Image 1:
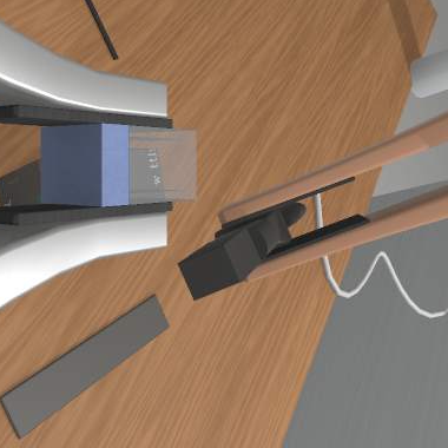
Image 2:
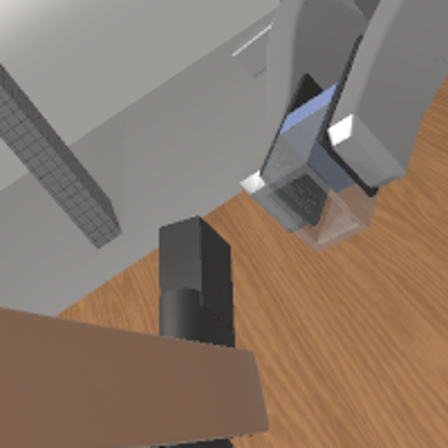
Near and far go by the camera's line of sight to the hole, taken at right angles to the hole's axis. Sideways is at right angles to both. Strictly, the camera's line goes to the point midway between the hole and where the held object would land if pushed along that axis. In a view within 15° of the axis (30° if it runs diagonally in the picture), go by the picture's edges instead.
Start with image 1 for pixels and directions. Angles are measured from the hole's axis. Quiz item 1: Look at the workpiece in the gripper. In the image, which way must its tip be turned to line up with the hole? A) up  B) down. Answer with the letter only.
A

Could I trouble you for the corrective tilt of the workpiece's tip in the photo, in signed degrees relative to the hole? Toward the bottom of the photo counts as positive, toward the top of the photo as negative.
-8.4°

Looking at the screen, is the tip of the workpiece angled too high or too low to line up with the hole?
Too low

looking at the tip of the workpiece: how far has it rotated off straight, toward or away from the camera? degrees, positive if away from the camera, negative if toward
-20.5°

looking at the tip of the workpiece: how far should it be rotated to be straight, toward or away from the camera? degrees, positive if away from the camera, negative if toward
+20.5°

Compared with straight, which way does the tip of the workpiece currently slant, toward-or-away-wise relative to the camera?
Toward the camera

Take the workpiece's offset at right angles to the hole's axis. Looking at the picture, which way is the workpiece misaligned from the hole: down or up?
Down

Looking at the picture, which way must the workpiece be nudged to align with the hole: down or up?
Up

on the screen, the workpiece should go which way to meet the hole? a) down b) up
b

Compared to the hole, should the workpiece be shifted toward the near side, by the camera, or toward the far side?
Toward the far side, 6 mm.
